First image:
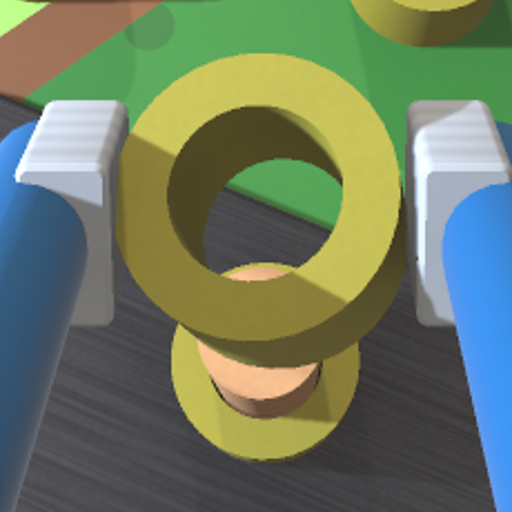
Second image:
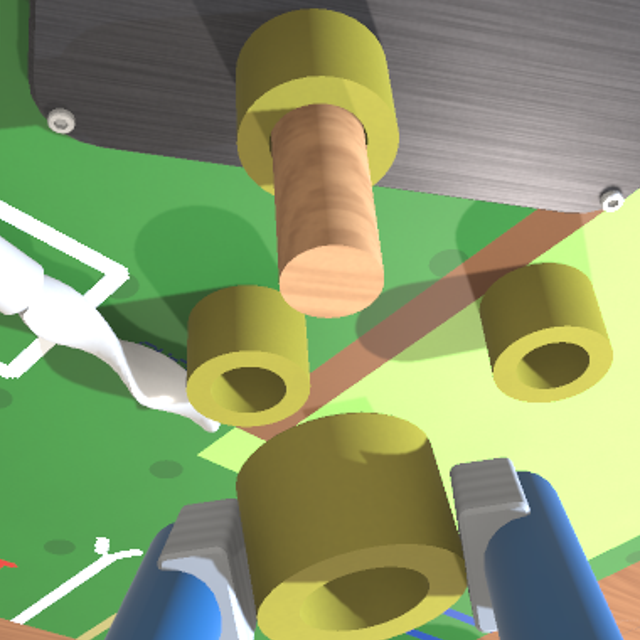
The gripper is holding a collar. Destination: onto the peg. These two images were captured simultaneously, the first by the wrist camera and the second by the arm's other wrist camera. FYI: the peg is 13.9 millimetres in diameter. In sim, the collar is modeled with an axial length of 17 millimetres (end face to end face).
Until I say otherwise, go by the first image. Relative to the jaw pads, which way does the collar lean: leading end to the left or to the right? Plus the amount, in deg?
7° right
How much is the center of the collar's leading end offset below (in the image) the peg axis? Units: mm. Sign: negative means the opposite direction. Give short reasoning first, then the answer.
Leading end at (281, 235), peg at (260, 332)
Gap along the axis ≈ 25.4 mm
Pushed straight on, it lands at (282, 277)
Its miss has a component of 54.7 px toward the top of the picture
Scale that way ≈ 9.34 px/mm
Offset = 54.7 / 9.34 = 5.9 mm
So: -5.9
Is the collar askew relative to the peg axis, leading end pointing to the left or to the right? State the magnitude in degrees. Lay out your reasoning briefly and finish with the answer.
Leading end at (281, 235)
10 mm back along its center line: (266, 211)
If it were straight, that would be at (280, 215)
The difference has a component of 13.7 px to the left
At about 11.42 px/mm, that's 13.7 / 11.42 = 1.2 mm
Its back end leans asin(1.2 / 10) = 7° that way, so its leading end points to the right
So: 7° right
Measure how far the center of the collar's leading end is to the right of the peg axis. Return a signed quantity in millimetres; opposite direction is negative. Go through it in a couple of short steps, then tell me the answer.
Leading end at (281, 235), peg at (260, 332)
Gap along the axis ≈ 25.4 mm
Pushed straight on, it lands at (282, 277)
Its miss has a component of 21.7 px to the right
Scale that way ≈ 9.09 px/mm
Offset = 21.7 / 9.09 = 2.4 mm
So: +2.4
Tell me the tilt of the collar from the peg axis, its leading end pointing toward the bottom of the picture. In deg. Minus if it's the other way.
+2
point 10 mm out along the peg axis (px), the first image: (258, 320)
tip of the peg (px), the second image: (332, 282)
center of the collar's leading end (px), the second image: (334, 470)
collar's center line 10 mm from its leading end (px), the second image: (351, 543)
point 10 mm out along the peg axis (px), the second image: (337, 340)
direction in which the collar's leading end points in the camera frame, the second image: [-0.22, -0.76, 0.61]
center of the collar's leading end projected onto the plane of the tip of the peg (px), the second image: (321, 314)
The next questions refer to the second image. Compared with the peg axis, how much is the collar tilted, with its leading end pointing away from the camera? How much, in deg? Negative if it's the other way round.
-1
